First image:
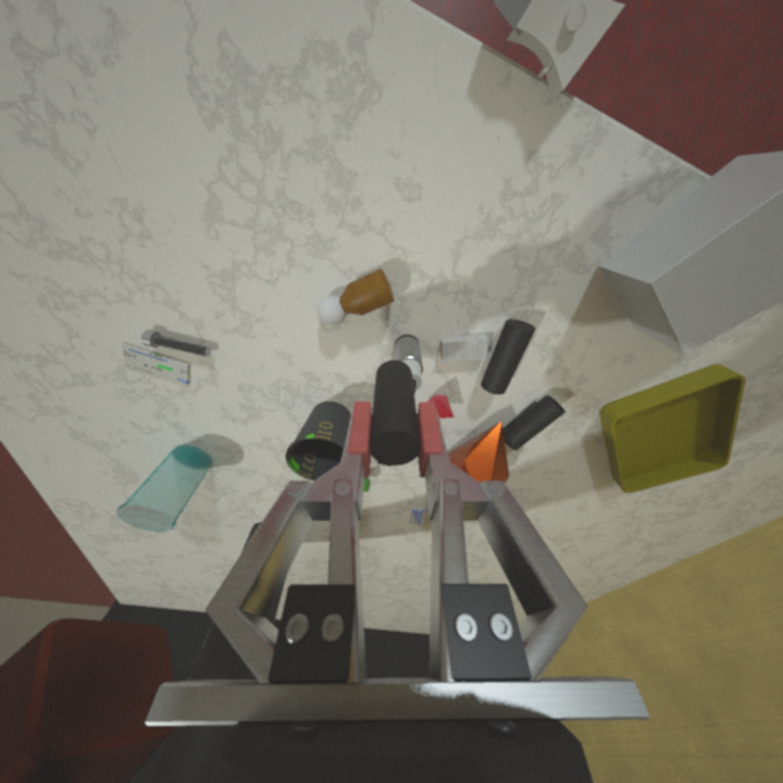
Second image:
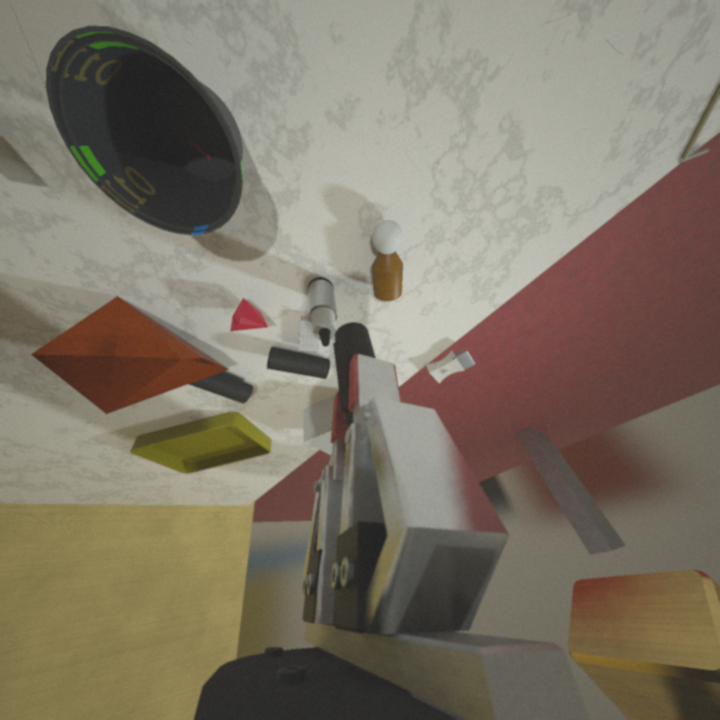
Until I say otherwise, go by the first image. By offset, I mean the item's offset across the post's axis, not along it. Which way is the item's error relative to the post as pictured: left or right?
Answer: Left

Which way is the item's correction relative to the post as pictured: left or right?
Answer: Right

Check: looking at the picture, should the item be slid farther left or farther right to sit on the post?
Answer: Farther right

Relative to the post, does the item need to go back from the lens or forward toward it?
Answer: Back from the lens, 13.9 mm.
